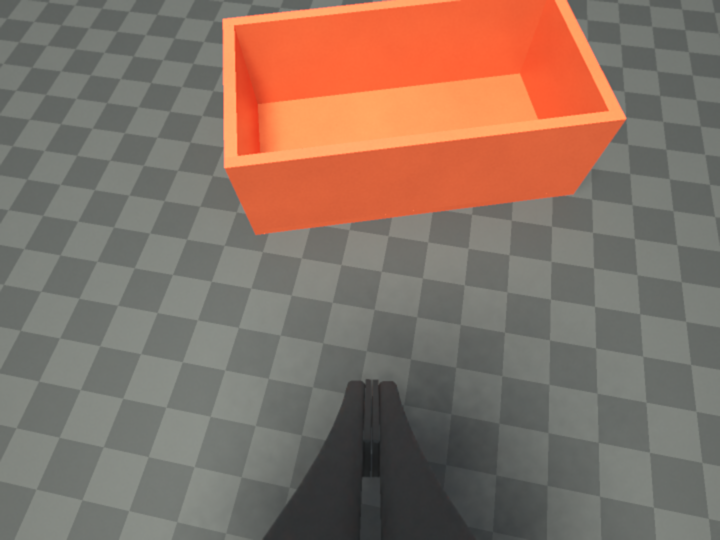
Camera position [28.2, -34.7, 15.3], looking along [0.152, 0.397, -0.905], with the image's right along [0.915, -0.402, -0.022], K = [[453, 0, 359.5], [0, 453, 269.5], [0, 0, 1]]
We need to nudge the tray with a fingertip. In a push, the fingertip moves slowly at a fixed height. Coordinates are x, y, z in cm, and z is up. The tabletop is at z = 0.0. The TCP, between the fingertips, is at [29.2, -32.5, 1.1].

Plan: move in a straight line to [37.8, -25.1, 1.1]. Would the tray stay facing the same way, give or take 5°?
No
